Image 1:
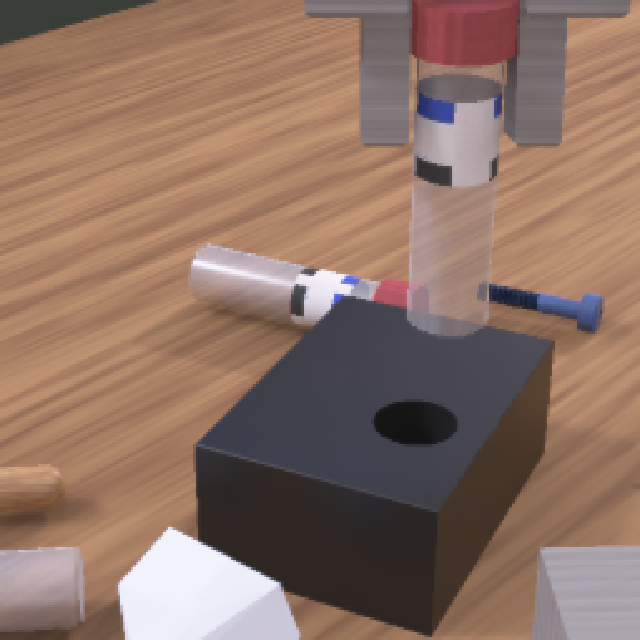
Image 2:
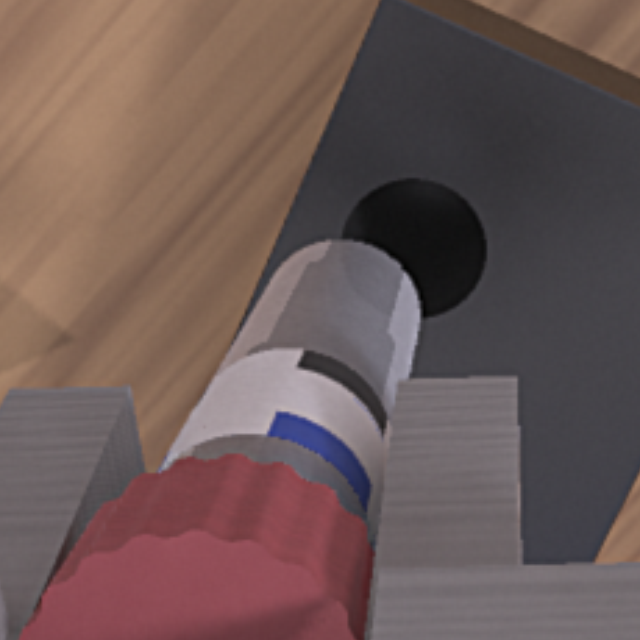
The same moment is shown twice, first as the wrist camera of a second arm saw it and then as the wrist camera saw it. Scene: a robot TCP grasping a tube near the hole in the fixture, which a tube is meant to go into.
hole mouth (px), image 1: (415, 422)
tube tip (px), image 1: (447, 320)
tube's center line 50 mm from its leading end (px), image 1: (458, 100)
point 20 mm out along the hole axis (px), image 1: (418, 345)
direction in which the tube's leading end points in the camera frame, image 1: [0.00, 0.87, 0.48]
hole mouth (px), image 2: (414, 249)
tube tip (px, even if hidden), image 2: (342, 312)
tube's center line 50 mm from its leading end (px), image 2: (259, 526)
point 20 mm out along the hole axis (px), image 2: (401, 297)
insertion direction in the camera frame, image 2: [-0.03, -0.22, 0.98]
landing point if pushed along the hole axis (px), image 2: (368, 246)
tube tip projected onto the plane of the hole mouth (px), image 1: (441, 424)
